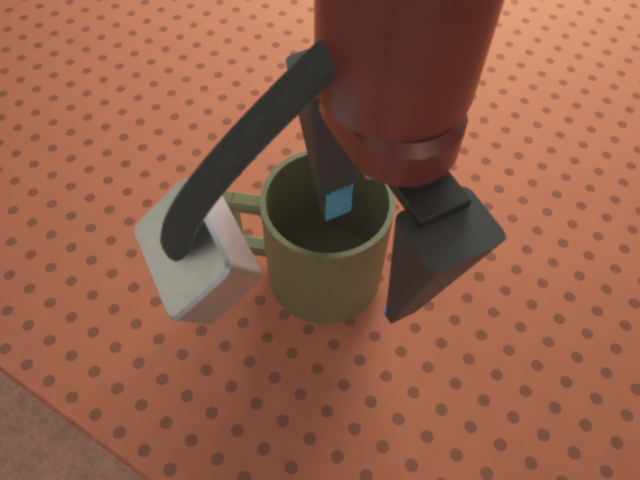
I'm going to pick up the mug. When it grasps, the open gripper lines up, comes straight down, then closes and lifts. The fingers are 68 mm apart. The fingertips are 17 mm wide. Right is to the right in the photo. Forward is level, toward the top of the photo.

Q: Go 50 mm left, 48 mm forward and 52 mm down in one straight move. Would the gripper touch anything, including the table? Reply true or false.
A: true
